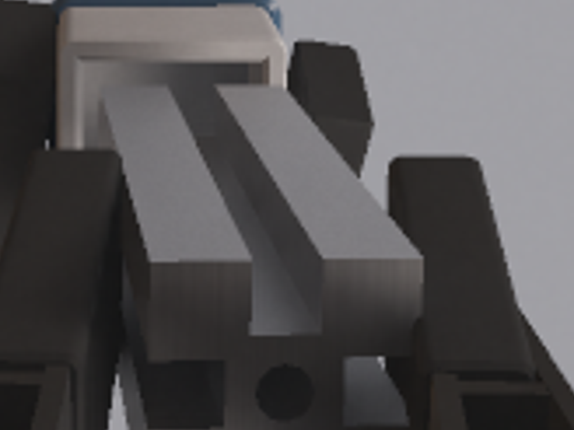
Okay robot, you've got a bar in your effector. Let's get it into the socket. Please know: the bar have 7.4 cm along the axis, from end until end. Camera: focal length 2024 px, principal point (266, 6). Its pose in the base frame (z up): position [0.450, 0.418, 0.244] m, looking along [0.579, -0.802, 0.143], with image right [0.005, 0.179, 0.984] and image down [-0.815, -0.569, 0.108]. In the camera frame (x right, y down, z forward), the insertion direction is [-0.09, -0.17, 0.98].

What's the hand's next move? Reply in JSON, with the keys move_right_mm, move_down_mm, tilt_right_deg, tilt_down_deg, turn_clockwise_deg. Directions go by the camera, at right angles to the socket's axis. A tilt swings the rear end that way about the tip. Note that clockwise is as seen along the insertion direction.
{"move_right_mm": -1.3, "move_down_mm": -0.2, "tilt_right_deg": -2, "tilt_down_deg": 2, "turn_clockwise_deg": -1}

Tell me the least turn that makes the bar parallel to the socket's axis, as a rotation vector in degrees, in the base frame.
[-1, -1, 2]

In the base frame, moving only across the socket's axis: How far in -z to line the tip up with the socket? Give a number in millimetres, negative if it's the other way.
1.3

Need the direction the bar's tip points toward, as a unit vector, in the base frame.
[0.68, -0.74, 0.00]

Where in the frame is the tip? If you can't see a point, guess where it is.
(189, 176)

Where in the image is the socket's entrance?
(172, 150)

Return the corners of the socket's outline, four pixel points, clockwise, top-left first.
(82, 63), (263, 62), (260, 235), (83, 237)

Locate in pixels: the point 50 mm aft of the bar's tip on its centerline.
(245, 302)

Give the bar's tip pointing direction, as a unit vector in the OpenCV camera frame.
[-0.13, -0.13, 0.98]

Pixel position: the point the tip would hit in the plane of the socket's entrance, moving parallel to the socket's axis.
(184, 151)

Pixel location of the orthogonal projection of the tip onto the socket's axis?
(177, 174)
